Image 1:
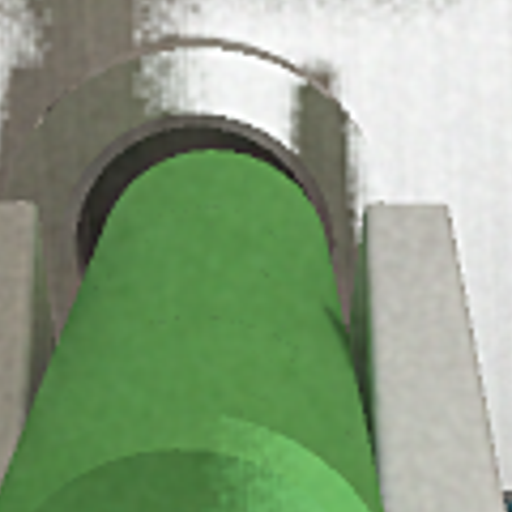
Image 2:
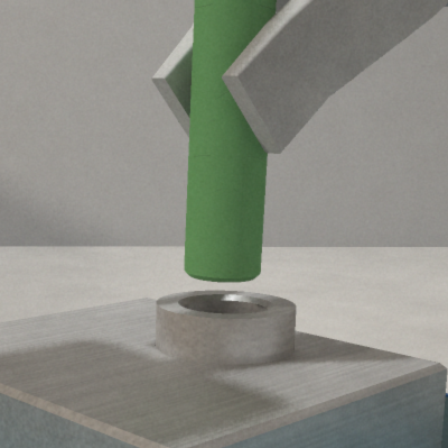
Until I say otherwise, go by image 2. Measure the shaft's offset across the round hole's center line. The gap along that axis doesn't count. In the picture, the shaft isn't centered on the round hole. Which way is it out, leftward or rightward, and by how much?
Leftward, 1.2 mm

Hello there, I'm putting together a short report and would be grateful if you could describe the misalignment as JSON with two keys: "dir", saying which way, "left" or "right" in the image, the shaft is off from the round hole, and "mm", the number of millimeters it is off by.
{"dir": "left", "mm": 1.2}

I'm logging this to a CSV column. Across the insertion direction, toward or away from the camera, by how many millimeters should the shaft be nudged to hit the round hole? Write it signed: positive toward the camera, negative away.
0.8

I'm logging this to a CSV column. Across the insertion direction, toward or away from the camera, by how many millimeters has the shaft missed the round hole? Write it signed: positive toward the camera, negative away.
-0.8

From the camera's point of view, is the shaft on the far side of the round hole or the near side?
The far side
